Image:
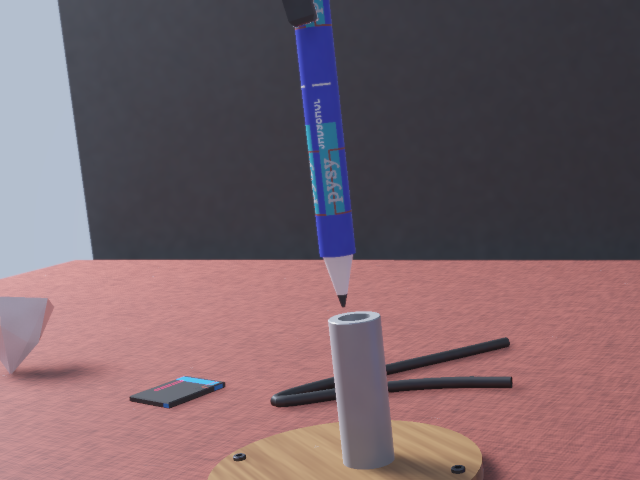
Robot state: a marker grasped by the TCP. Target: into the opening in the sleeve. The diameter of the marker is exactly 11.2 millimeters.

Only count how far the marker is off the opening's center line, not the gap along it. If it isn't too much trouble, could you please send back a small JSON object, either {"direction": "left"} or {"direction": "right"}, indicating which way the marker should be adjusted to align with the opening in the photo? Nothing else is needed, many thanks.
{"direction": "right"}
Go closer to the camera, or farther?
Farther.
